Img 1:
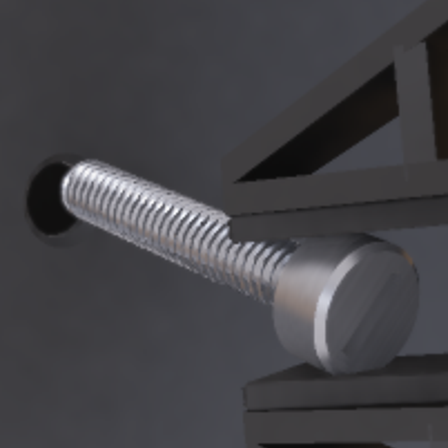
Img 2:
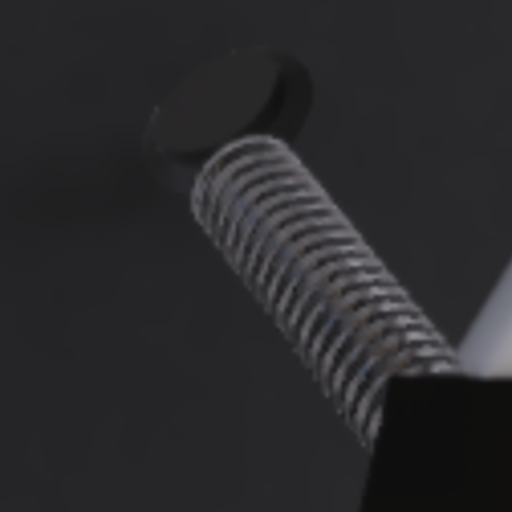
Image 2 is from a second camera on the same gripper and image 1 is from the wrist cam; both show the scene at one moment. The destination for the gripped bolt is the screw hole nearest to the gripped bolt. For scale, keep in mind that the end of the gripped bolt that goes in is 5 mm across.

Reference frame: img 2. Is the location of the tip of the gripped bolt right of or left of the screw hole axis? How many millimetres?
Left, 1 mm
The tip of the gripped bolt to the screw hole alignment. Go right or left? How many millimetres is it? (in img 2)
Right, 1 mm
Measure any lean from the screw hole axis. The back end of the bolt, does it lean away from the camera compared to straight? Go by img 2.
No
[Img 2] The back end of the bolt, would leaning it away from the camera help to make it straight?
Yes
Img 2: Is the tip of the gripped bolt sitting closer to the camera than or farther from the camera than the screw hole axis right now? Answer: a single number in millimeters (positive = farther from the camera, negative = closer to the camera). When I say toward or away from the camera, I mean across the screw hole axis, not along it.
1
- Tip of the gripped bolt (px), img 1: (85, 187)
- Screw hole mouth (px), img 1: (64, 200)
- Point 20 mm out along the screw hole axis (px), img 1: (211, 222)
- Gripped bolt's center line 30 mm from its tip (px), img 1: (325, 293)
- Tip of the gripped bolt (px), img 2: (241, 181)
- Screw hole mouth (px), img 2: (229, 122)
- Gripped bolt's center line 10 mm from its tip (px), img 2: (346, 316)
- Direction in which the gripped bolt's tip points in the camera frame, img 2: [-0.48, -0.48, 0.73]
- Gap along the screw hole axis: 2 mm
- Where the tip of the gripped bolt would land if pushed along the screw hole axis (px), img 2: (219, 147)
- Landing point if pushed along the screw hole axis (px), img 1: (71, 185)
